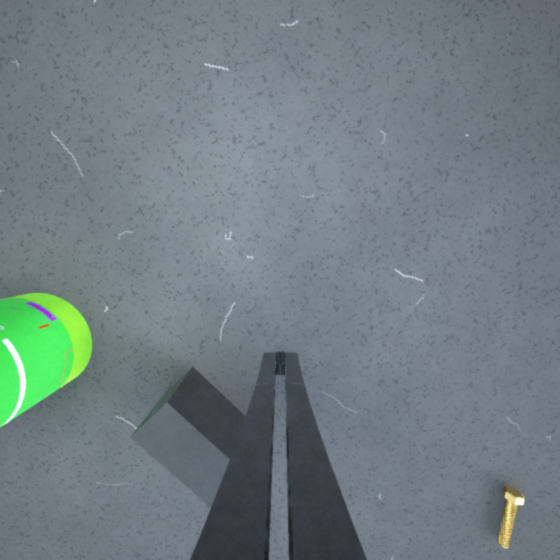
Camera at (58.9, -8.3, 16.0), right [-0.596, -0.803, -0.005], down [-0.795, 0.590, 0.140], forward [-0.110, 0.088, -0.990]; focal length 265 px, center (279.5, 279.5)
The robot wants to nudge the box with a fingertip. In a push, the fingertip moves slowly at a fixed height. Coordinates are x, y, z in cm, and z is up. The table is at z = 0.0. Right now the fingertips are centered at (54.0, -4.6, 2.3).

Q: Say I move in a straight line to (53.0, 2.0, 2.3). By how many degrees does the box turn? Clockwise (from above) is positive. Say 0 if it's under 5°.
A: -32

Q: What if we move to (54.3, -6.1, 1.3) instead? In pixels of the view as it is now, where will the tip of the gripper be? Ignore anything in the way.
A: (297, 329)

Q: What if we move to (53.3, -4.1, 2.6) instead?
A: (281, 372)

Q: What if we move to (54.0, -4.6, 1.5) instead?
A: (280, 350)
